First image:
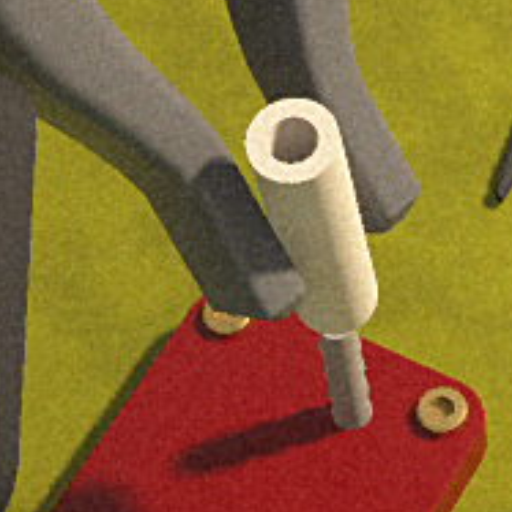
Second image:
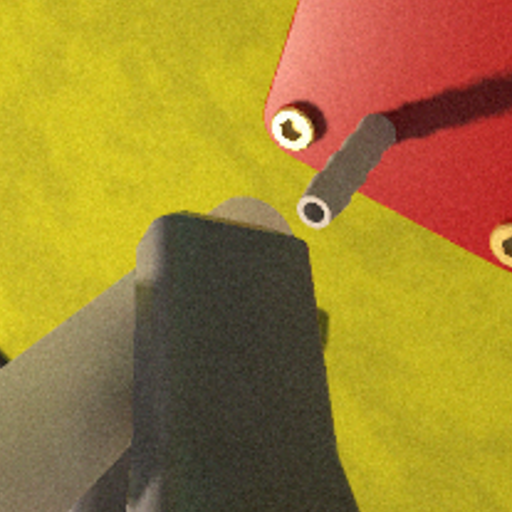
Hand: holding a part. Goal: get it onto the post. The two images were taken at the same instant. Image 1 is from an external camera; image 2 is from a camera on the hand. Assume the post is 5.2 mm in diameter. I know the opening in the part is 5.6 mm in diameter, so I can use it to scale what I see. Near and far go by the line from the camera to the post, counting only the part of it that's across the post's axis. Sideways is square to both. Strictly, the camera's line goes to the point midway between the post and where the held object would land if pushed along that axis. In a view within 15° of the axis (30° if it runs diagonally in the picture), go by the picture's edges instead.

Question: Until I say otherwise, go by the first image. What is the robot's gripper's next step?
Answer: Swing the part's rear end 2 deg right and 7 deg farther from the camera, pivoting on its leading end. Move the part 0.6 mm left and 3.2 mm farther from the camera. Then push it straight on.
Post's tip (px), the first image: x=336, y=325
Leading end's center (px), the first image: x=336, y=296
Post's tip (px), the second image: x=313, y=212
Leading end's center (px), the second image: x=252, y=242
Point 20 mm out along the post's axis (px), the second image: x=230, y=318
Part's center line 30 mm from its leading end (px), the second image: x=61, y=412
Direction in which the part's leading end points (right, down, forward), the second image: [0.49, -0.21, 0.84]
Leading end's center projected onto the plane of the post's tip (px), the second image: x=299, y=187
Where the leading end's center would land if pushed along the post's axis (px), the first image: x=345, y=346
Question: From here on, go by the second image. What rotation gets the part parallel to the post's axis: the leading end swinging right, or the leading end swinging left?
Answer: Left
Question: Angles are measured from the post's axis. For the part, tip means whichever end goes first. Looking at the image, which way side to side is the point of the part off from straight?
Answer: Right
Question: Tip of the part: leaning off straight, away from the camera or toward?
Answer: Away
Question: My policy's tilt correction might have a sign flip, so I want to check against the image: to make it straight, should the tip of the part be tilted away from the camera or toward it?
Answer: The tip should be tilted toward the camera.
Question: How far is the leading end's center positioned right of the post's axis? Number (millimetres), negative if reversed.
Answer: -2.9
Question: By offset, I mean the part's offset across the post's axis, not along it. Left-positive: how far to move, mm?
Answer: -2.9 mm
